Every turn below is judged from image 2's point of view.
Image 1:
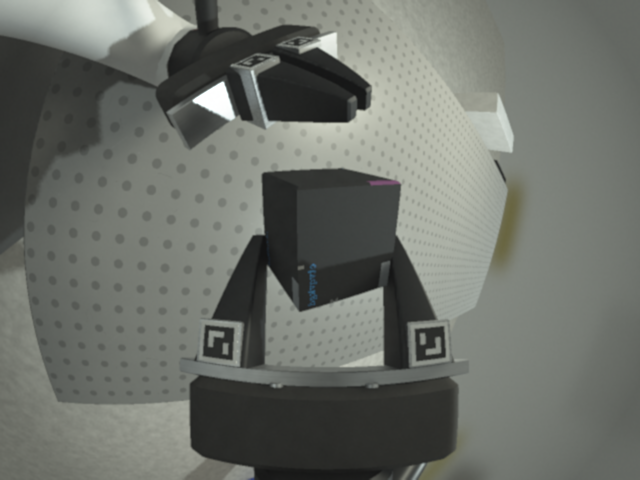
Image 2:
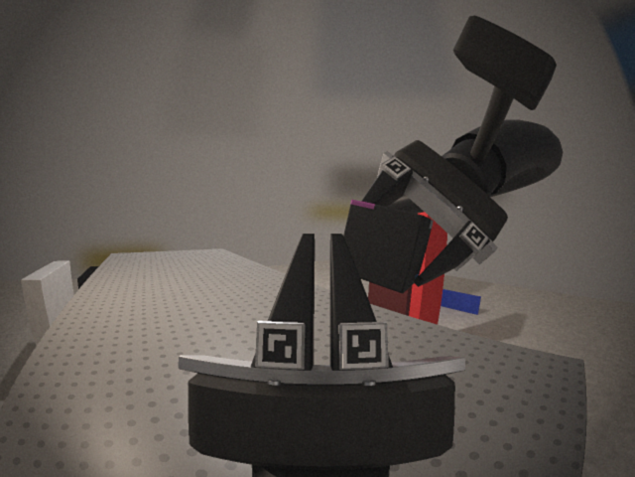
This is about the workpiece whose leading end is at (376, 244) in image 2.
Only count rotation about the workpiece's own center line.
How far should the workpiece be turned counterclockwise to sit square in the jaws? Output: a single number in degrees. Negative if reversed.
-28
